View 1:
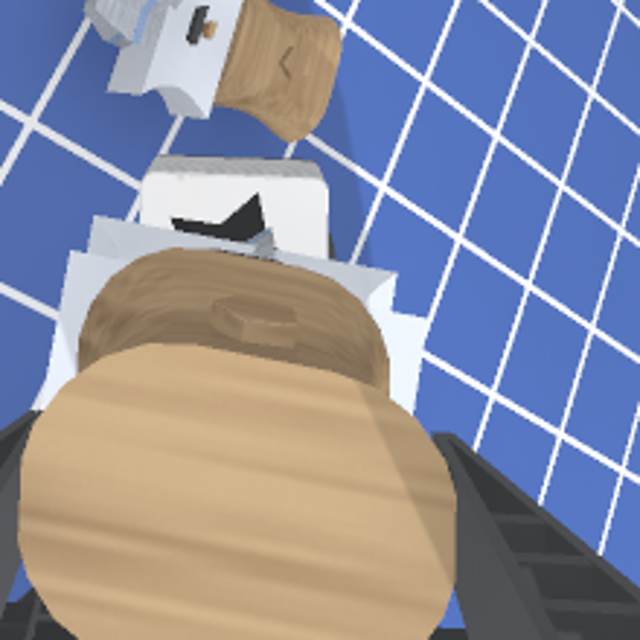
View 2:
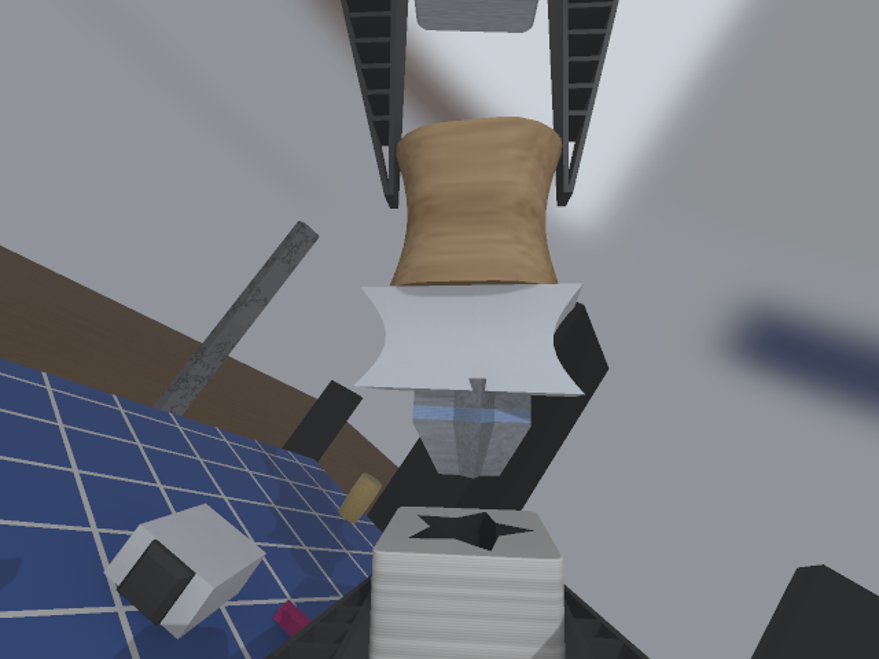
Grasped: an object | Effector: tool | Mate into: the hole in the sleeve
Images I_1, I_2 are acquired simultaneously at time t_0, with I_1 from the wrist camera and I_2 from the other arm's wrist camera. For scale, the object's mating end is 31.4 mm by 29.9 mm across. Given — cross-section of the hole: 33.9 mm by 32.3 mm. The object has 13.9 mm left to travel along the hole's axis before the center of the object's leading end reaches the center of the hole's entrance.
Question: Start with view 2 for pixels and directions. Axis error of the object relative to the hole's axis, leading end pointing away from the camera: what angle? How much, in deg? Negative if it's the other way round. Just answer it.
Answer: -1
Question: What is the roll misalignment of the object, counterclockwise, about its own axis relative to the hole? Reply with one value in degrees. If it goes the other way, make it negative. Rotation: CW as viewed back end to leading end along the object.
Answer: -9
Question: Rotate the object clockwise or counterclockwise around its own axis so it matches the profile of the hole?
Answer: Counterclockwise
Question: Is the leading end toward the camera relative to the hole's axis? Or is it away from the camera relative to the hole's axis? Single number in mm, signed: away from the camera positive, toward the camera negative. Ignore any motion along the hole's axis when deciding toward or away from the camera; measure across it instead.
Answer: 0.6
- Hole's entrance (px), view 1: (232, 266)
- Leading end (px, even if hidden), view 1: (231, 282)
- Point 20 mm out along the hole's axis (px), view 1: (230, 294)
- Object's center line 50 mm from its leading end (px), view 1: (233, 373)
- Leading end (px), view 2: (467, 472)
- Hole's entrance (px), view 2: (466, 527)
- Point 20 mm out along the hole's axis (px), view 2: (467, 449)
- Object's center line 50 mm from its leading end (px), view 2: (473, 292)
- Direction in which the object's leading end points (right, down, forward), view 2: [-0.04, 0.99, -0.16]
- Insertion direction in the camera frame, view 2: [-0.02, 0.99, -0.15]
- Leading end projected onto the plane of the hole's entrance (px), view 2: (467, 527)
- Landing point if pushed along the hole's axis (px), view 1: (232, 264)
